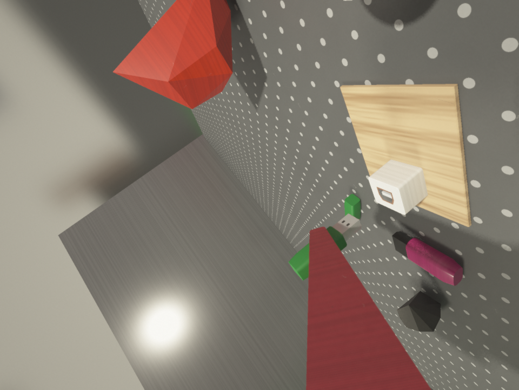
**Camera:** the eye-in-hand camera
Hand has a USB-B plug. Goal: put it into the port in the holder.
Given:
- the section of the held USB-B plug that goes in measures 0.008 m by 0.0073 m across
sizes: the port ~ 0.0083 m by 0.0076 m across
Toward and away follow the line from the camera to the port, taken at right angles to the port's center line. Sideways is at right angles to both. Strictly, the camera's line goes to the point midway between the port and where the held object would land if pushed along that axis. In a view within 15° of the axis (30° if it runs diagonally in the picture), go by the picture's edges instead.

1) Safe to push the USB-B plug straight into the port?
Yes. It's lined up and straight, so slide it straight in.

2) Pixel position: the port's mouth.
[385, 196]

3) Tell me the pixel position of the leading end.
[355, 221]

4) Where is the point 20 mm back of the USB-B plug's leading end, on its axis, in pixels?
[327, 245]

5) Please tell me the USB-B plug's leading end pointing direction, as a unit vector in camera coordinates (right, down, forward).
[0.79, -0.60, 0.14]

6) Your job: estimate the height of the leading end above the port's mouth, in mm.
21.7

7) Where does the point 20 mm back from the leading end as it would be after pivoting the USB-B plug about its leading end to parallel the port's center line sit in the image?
[327, 245]

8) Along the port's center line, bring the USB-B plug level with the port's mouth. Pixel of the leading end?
[385, 196]

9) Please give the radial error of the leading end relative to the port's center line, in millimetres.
0.1
